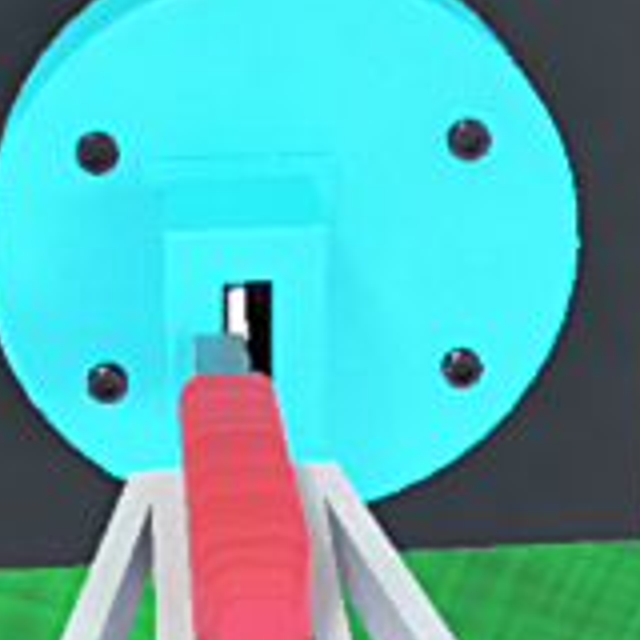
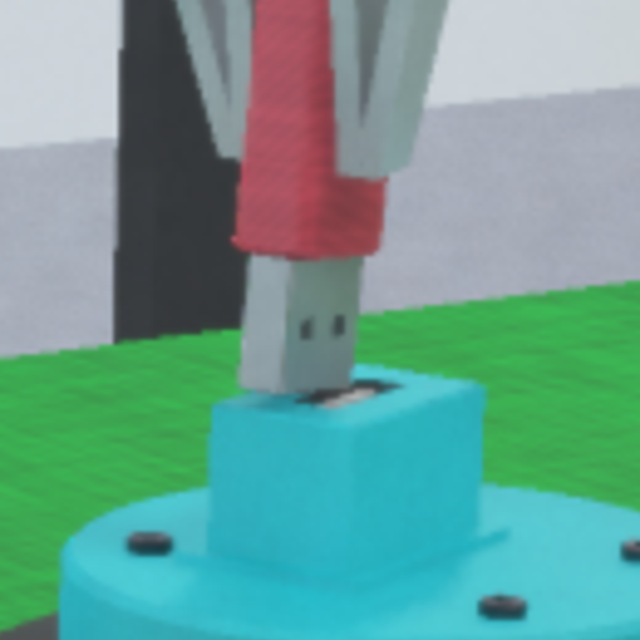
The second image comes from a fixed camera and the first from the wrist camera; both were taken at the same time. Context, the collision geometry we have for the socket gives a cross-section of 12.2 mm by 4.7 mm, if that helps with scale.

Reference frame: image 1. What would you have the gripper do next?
Tilt the grasped flash drive's back end 6° to the far side, pivoting on its tip. Shift the grasped flash drive 3 mm right and 4 mm to the near side. Then push it straight in.
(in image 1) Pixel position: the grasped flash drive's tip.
[220, 394]
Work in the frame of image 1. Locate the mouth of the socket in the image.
[248, 342]
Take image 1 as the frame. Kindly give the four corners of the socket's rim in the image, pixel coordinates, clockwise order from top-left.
[221, 281], [273, 279], [274, 401], [223, 403]
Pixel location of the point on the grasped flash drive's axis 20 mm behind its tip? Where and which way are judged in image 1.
[234, 489]
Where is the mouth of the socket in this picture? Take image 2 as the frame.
[349, 393]
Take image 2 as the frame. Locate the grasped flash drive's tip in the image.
[294, 389]
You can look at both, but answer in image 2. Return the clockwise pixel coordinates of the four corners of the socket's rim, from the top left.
[288, 401], [363, 377], [409, 384], [335, 409]
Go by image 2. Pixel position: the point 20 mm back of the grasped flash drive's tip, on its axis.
[316, 159]
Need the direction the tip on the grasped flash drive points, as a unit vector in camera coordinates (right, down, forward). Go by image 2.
[-0.10, 0.99, 0.09]
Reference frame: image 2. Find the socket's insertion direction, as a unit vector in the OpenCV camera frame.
[-0.03, 0.98, 0.18]
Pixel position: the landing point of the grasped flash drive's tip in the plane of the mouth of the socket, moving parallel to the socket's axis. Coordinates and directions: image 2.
[294, 398]
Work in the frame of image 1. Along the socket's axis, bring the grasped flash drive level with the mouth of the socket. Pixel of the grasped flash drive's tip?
[219, 390]
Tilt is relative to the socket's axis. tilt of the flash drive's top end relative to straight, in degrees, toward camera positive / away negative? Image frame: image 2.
-5°
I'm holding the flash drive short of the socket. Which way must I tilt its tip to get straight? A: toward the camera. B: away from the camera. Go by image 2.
B
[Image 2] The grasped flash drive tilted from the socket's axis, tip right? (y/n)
no
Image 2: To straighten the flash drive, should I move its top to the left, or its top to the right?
Top to the left
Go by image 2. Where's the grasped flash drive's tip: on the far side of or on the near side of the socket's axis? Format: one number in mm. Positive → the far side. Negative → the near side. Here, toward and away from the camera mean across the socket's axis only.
-3
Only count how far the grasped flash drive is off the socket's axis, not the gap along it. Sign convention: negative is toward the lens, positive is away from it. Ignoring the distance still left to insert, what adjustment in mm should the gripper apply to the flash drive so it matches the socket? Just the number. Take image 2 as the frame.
3
